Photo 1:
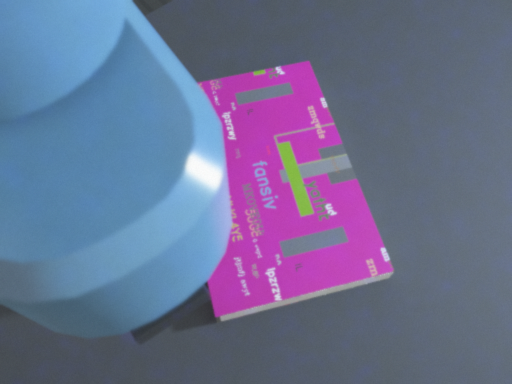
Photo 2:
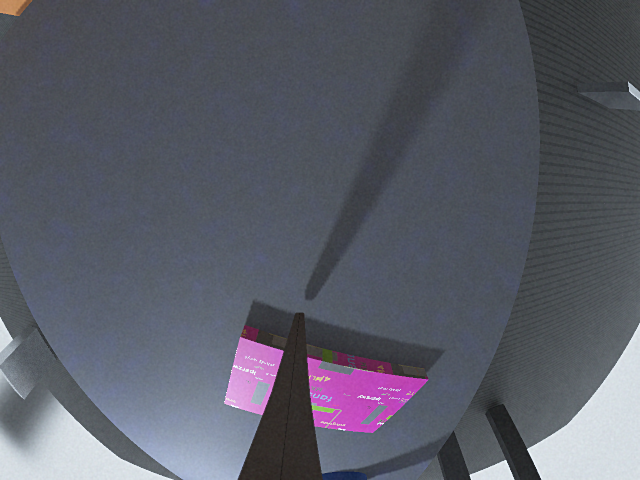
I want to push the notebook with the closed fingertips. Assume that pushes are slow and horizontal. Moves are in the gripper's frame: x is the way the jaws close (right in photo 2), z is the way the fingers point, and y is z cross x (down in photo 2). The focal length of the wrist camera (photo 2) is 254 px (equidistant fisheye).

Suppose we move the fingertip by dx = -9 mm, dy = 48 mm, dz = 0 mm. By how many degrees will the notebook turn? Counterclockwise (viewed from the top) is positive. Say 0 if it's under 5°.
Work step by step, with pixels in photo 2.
The push goes from (300, 316) to (289, 367).
In photo 2, it goes mostly down.
The center of mass is at (321, 394).
The push's line passes left of the center of mass.
Pushing down, left of the center of mass, turns it counterclockwise.
Answer: 11

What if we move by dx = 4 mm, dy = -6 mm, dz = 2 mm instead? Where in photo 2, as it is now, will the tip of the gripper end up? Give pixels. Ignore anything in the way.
(306, 306)

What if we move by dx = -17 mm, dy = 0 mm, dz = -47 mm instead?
(257, 377)
